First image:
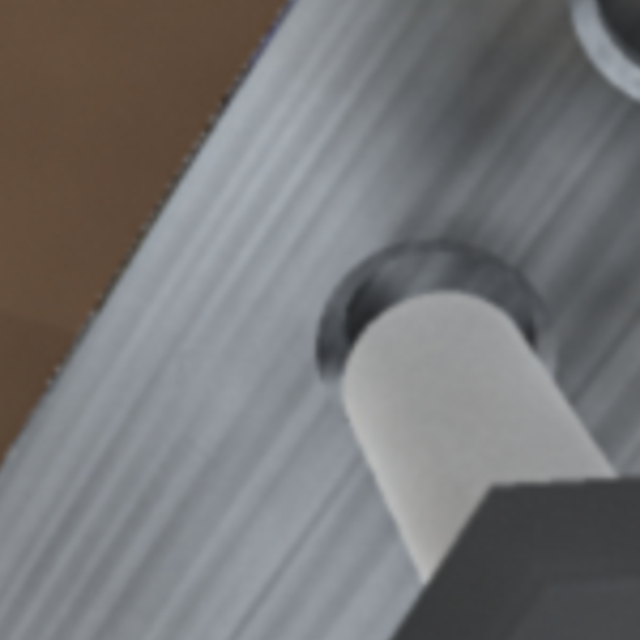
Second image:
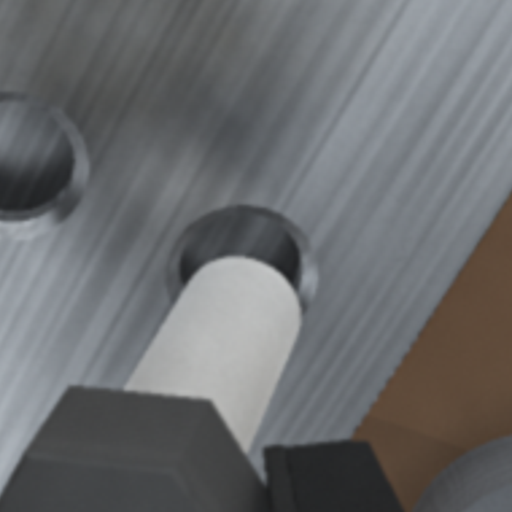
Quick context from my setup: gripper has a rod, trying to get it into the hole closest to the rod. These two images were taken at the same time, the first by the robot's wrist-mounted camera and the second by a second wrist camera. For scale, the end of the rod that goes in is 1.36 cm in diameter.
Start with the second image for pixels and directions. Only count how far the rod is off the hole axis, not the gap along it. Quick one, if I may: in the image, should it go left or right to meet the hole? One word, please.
right
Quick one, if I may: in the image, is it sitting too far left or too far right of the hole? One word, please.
left
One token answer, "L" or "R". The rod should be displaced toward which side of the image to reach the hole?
R
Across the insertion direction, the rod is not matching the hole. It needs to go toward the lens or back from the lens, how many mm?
Toward the lens, 1.0 mm.
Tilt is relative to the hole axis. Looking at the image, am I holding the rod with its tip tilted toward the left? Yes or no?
No
